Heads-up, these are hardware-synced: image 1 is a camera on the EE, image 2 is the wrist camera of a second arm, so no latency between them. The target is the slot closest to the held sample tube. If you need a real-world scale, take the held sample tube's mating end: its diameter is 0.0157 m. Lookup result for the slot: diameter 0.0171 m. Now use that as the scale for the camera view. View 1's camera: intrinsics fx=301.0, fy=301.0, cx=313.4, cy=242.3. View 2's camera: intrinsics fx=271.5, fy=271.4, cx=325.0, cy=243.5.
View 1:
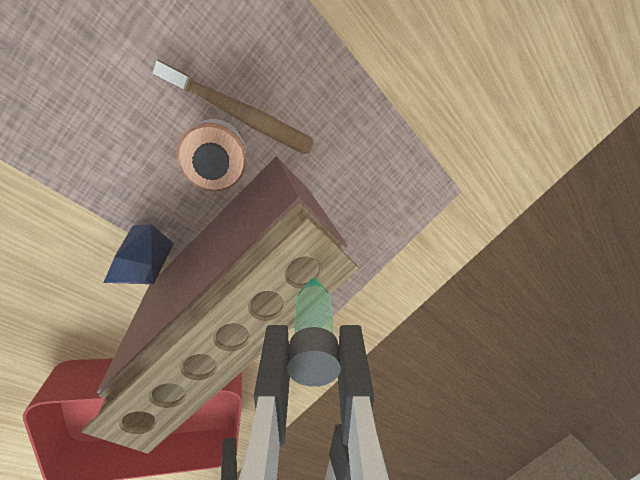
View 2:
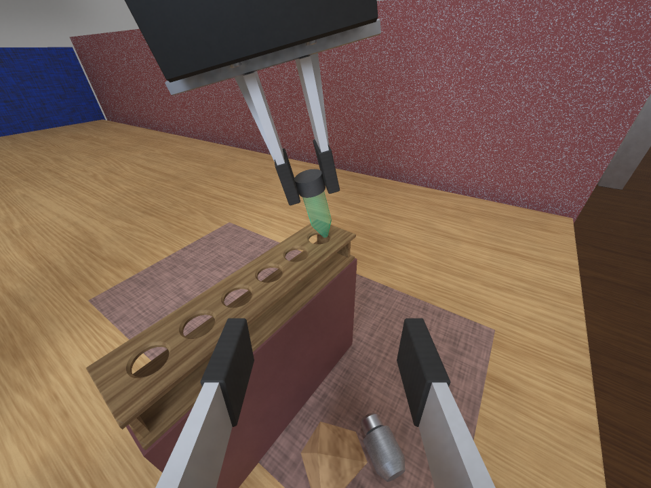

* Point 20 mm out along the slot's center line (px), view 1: [311, 295]
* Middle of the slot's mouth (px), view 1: [303, 272]
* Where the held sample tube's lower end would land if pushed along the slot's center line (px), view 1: [312, 277]
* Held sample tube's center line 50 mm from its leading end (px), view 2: [308, 178]
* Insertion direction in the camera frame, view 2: [0.02, 0.81, 0.58]
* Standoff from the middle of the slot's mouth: 3 mm
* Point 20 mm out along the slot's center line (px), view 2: [318, 215]
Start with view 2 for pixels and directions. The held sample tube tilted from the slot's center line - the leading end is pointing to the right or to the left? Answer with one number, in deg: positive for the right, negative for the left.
11
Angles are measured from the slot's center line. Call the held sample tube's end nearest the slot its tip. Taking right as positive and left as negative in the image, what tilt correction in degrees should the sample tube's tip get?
-11°
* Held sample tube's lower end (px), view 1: [313, 280]
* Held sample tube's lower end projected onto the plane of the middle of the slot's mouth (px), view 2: [325, 239]
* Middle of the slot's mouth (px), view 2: [319, 237]
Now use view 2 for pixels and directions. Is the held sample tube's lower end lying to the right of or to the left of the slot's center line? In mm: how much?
Right, 5 mm
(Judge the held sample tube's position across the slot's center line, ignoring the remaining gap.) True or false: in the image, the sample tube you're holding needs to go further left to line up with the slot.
True
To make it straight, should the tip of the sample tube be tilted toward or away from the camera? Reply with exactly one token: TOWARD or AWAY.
TOWARD
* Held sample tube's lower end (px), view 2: [325, 236]
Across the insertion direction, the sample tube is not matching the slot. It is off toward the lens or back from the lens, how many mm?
Toward the lens, 3 mm.
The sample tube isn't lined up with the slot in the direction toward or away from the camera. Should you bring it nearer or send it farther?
Farther
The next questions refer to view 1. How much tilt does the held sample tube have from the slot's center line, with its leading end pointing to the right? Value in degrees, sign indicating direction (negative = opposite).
12
